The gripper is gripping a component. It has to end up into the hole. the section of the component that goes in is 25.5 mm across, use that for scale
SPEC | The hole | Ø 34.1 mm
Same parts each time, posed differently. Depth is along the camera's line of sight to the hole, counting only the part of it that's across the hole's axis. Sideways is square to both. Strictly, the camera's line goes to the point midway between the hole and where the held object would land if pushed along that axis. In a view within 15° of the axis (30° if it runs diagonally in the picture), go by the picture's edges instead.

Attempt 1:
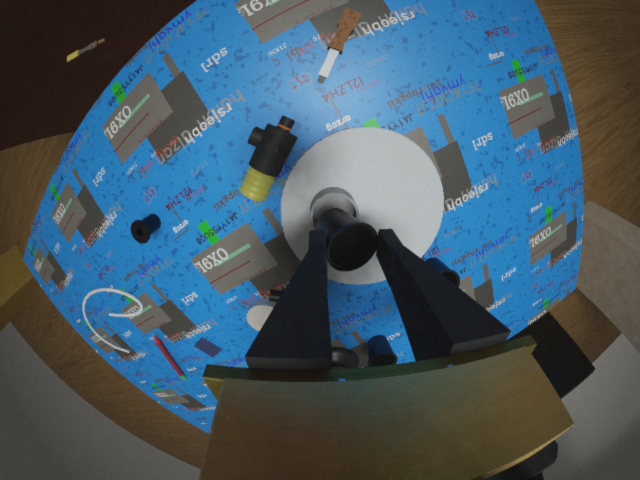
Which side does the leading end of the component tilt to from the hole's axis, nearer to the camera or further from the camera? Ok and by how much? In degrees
Nearer, 10°
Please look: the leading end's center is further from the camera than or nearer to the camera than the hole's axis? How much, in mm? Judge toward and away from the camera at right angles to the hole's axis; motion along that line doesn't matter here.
Further, 2.0 mm
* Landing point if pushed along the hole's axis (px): (332, 219)

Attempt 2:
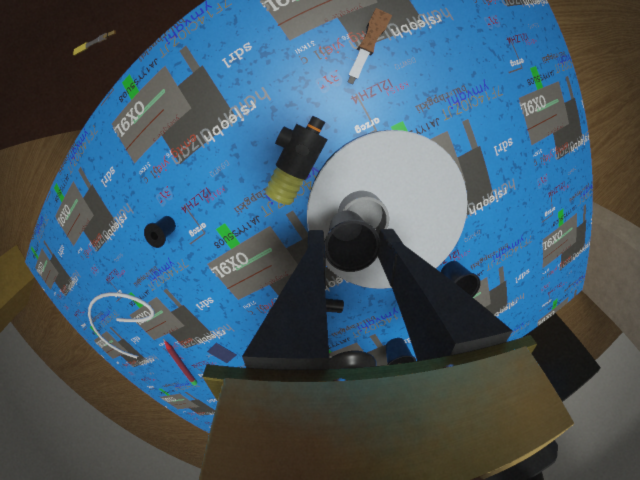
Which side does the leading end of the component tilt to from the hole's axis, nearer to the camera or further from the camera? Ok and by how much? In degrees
0°
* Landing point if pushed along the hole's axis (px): (346, 226)
